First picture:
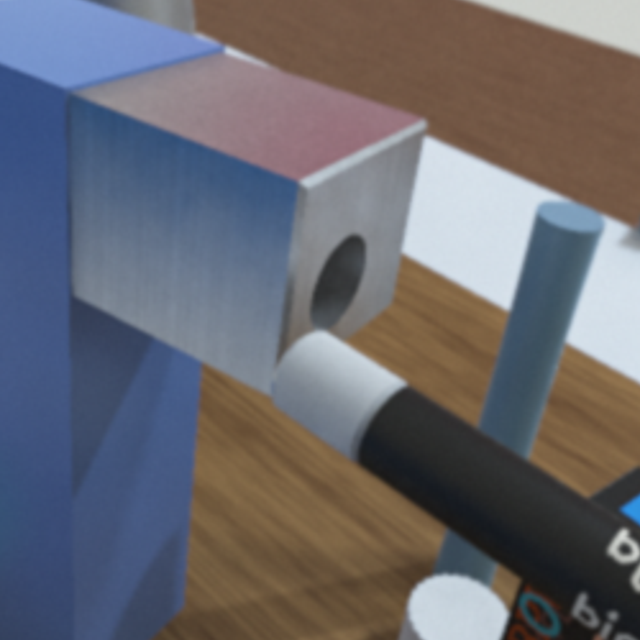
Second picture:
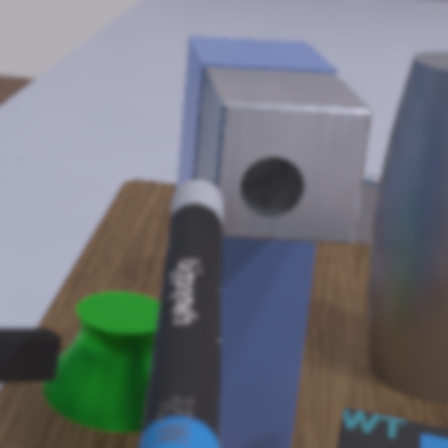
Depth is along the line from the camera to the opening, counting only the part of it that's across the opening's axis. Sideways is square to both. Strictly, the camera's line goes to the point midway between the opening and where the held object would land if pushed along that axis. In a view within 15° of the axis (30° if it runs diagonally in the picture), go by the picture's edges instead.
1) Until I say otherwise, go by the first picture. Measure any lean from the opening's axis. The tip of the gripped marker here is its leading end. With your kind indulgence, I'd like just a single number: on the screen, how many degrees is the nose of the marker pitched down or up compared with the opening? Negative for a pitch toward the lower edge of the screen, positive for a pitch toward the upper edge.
+6.6°
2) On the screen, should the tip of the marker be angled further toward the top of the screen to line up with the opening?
No
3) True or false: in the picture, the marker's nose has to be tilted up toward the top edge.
False
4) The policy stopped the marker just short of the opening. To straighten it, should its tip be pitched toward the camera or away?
Its tip should be pitched toward the camera.
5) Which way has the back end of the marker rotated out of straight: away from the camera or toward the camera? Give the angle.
Toward the camera, 3.5°
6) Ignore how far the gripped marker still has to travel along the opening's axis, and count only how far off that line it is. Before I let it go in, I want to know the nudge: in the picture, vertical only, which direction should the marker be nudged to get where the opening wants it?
Up
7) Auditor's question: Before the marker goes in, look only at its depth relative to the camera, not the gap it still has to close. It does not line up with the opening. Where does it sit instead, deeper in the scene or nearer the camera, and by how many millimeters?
Nearer the camera, 13 mm
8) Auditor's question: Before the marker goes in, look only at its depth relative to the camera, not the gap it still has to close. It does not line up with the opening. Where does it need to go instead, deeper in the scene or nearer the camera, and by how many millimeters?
Deeper in the scene, 13 mm
